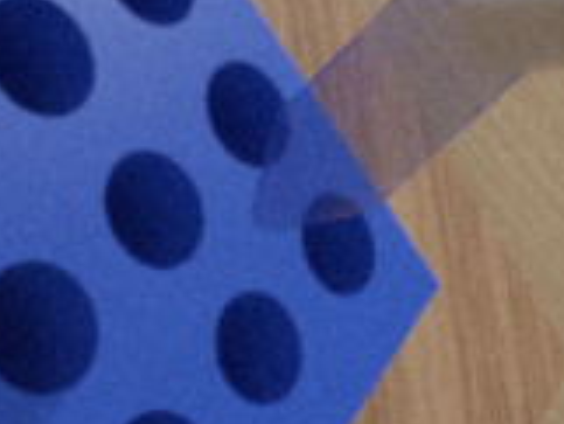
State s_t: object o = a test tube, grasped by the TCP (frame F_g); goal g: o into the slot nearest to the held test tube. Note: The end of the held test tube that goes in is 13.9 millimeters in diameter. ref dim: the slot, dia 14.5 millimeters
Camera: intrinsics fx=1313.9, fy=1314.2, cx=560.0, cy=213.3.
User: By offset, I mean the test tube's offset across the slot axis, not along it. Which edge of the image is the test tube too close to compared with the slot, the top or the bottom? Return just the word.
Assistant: bottom
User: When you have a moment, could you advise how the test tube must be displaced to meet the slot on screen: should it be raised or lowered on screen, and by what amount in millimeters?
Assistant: Raised, 4.9 mm
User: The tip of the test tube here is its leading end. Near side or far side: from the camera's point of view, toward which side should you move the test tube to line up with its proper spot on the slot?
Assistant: Far side
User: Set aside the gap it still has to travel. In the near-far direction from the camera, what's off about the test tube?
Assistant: It's too near the camera.
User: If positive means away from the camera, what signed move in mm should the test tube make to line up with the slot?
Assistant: +2.5 mm
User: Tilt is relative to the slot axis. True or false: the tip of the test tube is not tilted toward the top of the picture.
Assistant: True
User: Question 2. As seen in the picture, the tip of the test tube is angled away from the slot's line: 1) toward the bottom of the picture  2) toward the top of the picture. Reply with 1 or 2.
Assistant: 1
